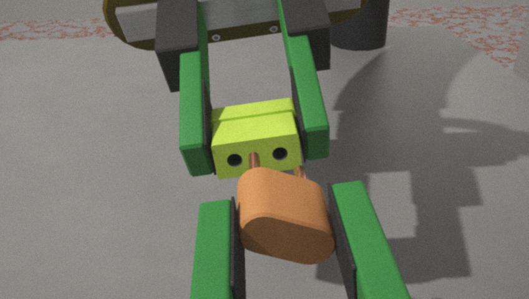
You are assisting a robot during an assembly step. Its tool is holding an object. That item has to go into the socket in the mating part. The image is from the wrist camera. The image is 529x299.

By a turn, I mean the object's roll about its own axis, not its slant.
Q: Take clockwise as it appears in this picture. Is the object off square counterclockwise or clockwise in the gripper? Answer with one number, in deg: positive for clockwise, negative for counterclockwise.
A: 28

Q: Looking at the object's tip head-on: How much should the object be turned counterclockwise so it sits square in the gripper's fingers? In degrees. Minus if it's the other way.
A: -28

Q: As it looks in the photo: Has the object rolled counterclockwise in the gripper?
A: no
